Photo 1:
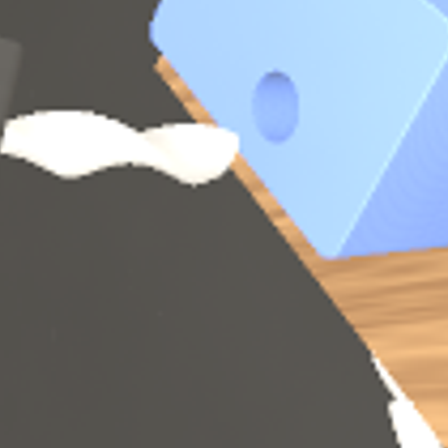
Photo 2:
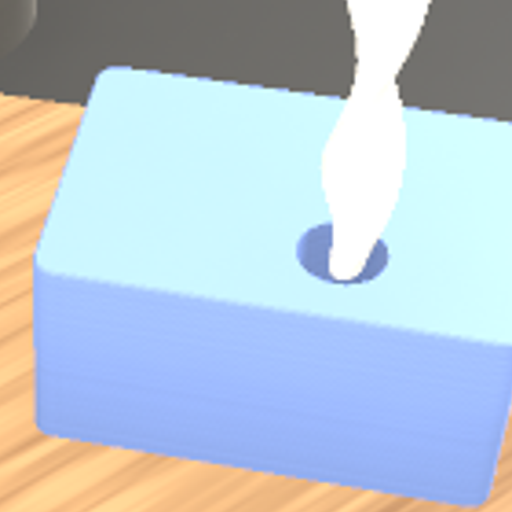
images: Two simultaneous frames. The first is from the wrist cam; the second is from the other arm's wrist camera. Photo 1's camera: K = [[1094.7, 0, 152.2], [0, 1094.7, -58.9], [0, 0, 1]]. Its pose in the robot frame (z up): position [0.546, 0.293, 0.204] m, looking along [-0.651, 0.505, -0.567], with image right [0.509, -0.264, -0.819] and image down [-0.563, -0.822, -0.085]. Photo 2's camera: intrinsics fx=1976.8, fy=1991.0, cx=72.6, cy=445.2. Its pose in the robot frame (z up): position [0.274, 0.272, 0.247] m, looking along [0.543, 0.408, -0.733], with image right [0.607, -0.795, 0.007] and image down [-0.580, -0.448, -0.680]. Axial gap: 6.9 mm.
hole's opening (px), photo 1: [275, 107]
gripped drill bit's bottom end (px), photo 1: [222, 156]
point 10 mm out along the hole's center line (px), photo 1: [224, 107]
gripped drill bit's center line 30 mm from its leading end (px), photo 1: [58, 142]
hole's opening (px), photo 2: [342, 253]
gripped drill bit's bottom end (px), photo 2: [348, 257]
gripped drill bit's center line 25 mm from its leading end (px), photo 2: [377, 60]
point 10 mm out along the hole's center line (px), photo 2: [351, 186]
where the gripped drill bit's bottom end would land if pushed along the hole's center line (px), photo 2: [342, 303]
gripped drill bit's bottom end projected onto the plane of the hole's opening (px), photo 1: [257, 155]

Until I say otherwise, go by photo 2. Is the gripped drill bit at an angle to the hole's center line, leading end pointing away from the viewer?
no

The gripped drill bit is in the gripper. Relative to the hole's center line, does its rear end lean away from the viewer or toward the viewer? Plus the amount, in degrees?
away, 6 deg

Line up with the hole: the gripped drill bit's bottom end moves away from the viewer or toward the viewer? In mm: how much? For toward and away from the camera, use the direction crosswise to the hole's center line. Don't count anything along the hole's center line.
away, 8.5 mm

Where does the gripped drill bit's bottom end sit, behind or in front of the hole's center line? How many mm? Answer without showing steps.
in front, 8.5 mm

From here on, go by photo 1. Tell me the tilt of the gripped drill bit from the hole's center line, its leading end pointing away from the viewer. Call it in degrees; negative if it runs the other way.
4
